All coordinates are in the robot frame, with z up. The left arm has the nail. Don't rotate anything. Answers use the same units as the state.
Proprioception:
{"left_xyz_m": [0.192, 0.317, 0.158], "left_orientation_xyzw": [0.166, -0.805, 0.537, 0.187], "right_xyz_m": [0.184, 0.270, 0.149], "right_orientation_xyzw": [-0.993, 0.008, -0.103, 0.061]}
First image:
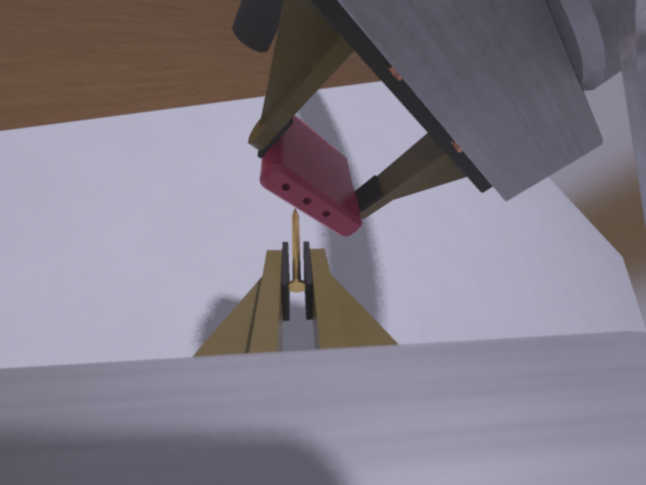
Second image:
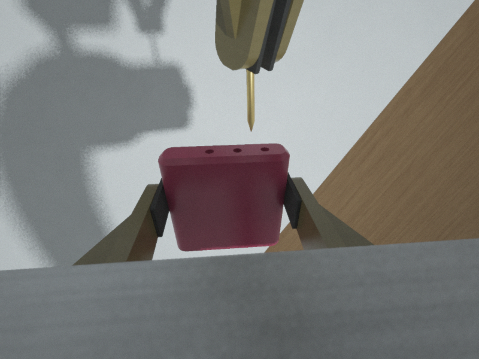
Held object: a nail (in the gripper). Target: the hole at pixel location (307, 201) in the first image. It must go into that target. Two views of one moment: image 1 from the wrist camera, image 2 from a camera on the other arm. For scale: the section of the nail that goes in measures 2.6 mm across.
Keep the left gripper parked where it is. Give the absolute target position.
[0.192, 0.317, 0.158]
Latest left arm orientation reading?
[0.166, -0.805, 0.537, 0.187]
